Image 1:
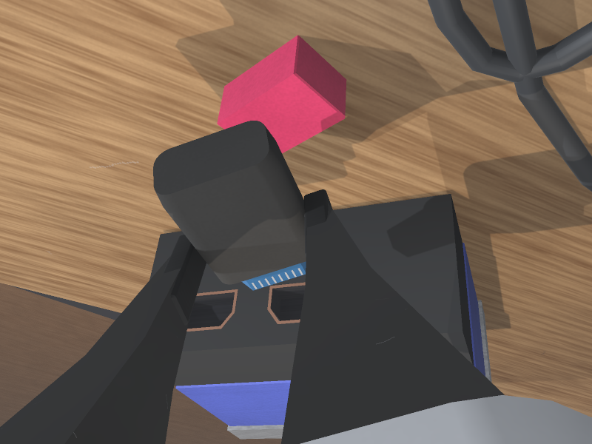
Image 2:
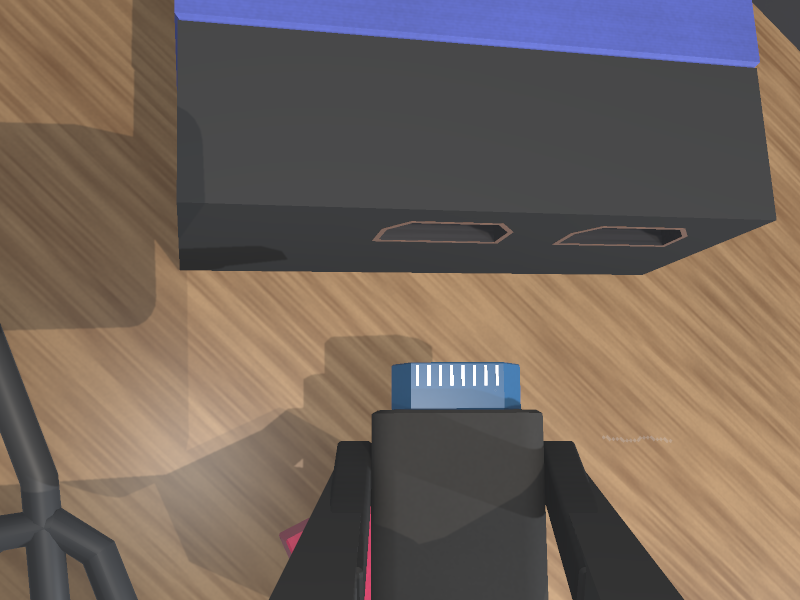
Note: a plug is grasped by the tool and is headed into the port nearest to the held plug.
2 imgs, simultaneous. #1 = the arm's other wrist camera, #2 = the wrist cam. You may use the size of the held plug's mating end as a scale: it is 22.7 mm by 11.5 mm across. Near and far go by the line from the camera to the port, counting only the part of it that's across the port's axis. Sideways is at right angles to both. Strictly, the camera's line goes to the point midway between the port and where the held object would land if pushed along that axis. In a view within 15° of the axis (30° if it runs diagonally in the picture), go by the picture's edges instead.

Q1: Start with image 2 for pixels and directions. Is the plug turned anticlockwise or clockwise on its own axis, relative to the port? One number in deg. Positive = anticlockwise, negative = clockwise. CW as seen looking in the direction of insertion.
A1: 14
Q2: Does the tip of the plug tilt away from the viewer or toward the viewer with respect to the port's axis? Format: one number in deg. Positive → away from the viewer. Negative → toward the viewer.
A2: -1
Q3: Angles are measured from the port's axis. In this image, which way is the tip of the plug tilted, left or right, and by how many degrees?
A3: Right, 2 degrees
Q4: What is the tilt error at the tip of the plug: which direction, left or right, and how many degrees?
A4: Right, 2°
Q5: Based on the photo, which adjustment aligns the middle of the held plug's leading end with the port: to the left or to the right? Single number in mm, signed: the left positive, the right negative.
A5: 0.2
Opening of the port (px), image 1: (304, 301)
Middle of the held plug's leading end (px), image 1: (277, 266)
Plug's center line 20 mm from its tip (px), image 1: (252, 226)
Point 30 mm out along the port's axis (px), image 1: (270, 254)
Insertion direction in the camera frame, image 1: [0.33, 0.55, 0.77]
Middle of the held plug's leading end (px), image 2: (455, 364)
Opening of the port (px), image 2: (446, 232)
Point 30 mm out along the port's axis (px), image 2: (455, 395)
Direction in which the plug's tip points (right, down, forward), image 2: [0.00, -0.99, 0.17]
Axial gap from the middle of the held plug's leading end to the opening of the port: 24.6 mm
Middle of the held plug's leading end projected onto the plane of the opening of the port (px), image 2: (447, 231)
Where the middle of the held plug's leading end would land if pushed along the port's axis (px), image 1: (304, 304)
